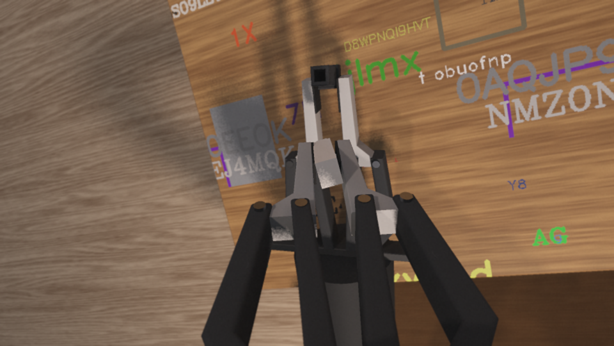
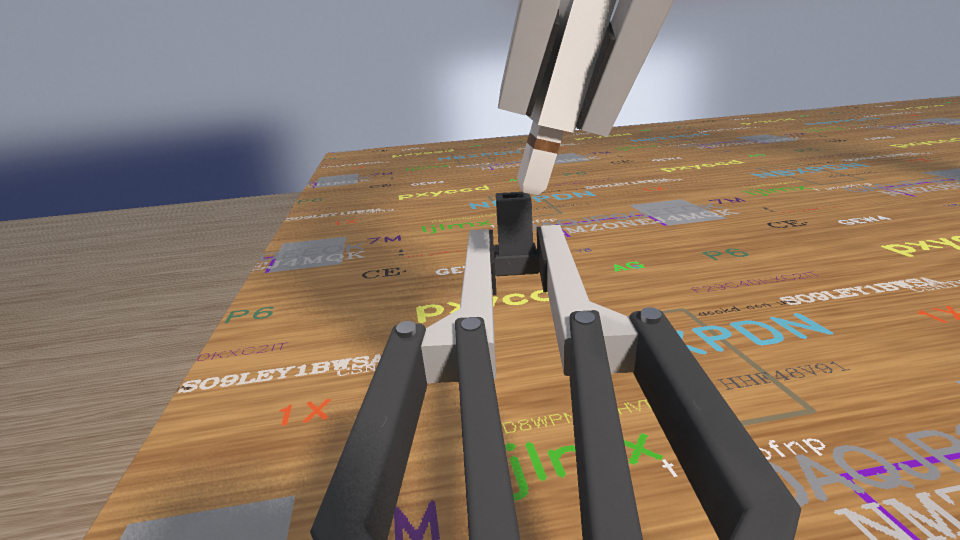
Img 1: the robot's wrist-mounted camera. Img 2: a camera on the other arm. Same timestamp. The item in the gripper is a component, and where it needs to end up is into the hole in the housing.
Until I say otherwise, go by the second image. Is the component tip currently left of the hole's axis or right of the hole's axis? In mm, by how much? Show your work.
Tip at [528, 191], hole at [512, 195]
Gap along the axis ≈ 9.0 mm
Pushed straight in, it lands at [530, 227]
Its miss has a component of 15.7 px right
Scale that way ≈ 3.62 px/mm
Offset = 15.7 / 3.62 = 4.3 mm
=> 4.3 mm right

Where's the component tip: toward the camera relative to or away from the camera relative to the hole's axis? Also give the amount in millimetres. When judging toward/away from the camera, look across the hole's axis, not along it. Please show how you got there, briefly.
The second image: tip at [528, 191], hole at [512, 195]
The first image: tip at [322, 143], hole at [319, 75]
Let g be the gap along the axis, d the offset away from the second image's camera, and s the offset to the right in the second image
s ≈ 4.3 mm
In the second image it looks 0.8 mm out along the axis: 0.98 g + 0.22 d = 0.8
In the first image it looks 35.2 mm across the axis (down is positive): -0.98 d - 0.2 s = 35.2
Solving: g = 9.1 mm, d = -36.8 mm
=> 36.8 mm toward

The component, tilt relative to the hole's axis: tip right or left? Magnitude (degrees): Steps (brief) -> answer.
Tip at [528, 191]
30 mm back along its center line: [567, 61]
If it were straight, that would be at [524, 57]
The difference has a component of 42.6 px right
At about 4.6 px/mm, that's 42.6 / 4.6 = 9.3 mm
Its back end leans asin(9.3 / 30) = 18° that way, so its tip points left
=> 18 degrees left

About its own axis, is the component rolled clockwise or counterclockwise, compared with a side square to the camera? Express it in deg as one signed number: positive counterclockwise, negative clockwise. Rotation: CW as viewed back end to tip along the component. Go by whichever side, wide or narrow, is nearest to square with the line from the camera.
20

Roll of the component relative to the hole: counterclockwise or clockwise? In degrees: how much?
12 degrees counterclockwise

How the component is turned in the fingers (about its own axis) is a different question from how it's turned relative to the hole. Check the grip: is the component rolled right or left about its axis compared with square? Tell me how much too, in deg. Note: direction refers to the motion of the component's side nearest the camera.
12 degrees right

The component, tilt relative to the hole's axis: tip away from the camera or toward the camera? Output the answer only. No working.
away

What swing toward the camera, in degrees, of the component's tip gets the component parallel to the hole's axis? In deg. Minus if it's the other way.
4
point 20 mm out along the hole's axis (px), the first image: [308, 73]
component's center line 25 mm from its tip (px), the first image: [324, 154]
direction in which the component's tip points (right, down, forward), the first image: [0.00, -0.28, 0.96]
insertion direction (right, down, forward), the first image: [0.31, -0.21, 0.93]
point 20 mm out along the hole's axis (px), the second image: [509, 129]
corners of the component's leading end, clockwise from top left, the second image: [519, 187], [533, 190], [538, 195], [523, 192]
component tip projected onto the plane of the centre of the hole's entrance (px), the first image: [326, 141]
